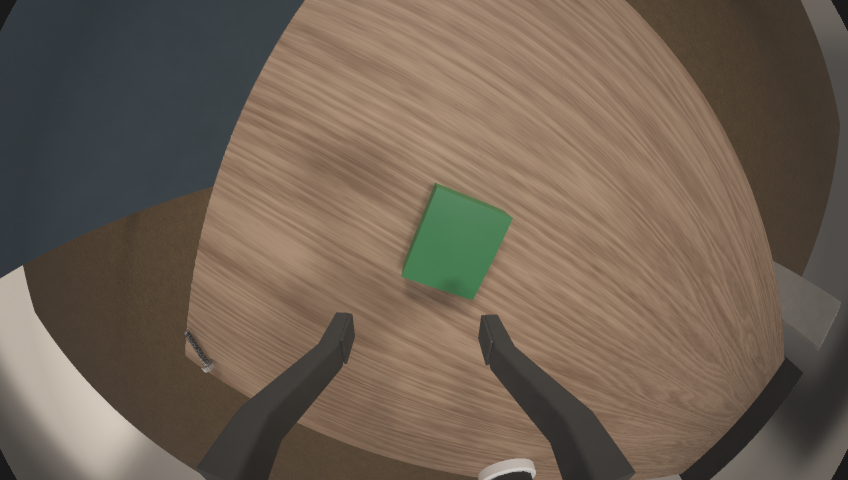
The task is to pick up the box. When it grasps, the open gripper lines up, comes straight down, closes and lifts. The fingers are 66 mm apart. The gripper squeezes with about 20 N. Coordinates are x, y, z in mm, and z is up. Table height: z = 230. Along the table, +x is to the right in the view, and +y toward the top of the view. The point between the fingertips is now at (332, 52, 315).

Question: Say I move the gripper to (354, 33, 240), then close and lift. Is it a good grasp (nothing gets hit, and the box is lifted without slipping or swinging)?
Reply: No

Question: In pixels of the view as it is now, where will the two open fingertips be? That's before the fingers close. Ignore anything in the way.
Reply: (404, 288) and (488, 289)

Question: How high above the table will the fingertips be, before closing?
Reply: 10 mm

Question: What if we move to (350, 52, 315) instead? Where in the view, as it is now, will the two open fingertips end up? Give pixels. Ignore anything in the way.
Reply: (388, 325) and (512, 324)

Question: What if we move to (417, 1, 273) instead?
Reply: (487, 345) and (566, 339)

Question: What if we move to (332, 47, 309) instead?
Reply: (357, 326) and (476, 327)

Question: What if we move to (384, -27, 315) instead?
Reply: (446, 416) and (537, 408)
